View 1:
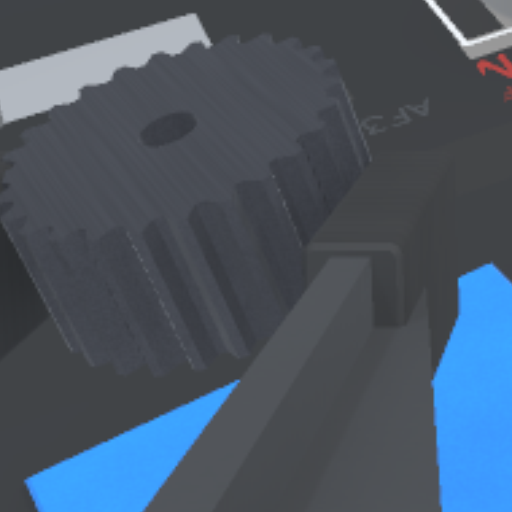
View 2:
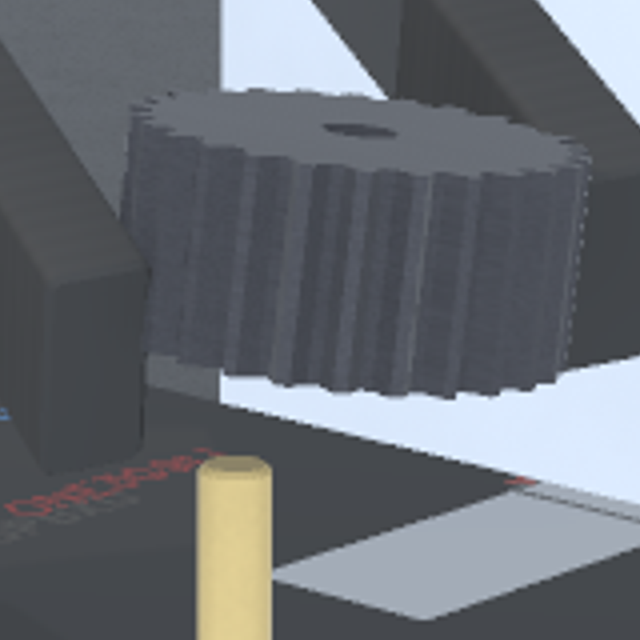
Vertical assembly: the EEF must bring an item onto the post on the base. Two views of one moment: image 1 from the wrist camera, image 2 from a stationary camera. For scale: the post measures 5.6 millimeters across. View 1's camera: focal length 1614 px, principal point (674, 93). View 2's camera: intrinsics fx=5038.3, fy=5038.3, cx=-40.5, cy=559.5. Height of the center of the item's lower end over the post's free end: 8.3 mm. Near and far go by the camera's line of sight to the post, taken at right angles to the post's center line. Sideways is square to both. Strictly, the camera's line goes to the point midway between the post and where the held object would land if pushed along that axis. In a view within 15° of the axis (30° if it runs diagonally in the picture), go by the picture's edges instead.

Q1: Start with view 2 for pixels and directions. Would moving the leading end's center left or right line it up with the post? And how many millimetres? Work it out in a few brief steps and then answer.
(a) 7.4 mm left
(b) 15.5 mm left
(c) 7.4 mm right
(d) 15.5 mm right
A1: Leading end at (336, 344), post at (235, 463)
Gap along the axis ≈ 8.3 mm
Pushed straight on, it lands at (334, 450)
Its miss has a component of 98.7 px right
Scale that way ≈ 13.34 px/mm
Offset = 98.7 / 13.34 = 7.4 mm
Answer: a
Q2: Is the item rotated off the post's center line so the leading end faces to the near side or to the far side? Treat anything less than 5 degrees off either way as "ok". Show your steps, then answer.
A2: If it were straight, the item would be seen about 75° from end-on
It's seen about 78° from end-on
Its top leans 78 - 75 = 3° to the far side, so its leading end points to the near side
Answer: ok
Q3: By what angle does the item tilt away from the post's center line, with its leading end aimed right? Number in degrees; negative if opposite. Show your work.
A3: Leading end at (336, 344)
10 mm back along its center line: (350, 213)
If it were straight, that would be at (337, 213)
The difference has a component of 13.0 px right
At about 13.48 px/mm, that's 13.0 / 13.48 = 1.0 mm
Its top leans asin(1.0 / 10) = 6° that way, so its leading end points left
Answer: -6
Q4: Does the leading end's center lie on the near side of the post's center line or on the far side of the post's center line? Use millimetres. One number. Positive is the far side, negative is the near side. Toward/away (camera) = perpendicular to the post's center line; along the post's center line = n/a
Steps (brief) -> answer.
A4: View 2: leading end at (336, 344), post at (235, 463)
View 1: leading end at (226, 258), post at (324, 311)
Let g be the gap along the axis, d the offset away from view 2's camera, and s the offset to the right in view 2
s ≈ 7.4 mm
In view 2 it looks 9.0 mm out along the axis: 0.96 g + 0.28 d = 9.0
In view 1 it looks 8.0 mm out along the axis: 0.8 g - 0.45 d + 0.4 s = 8.0
Solving: g = 8.3 mm, d = 3.6 mm
Answer: 3.6
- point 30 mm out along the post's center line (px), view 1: (258, 67)
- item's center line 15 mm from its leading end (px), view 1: (172, 139)
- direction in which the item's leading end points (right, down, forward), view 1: [0.20, 0.83, 0.53]
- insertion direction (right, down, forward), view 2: [0.01, 0.96, 0.30]
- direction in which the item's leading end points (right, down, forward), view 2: [-0.09, 0.96, 0.25]
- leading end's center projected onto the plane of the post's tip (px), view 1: (246, 321)
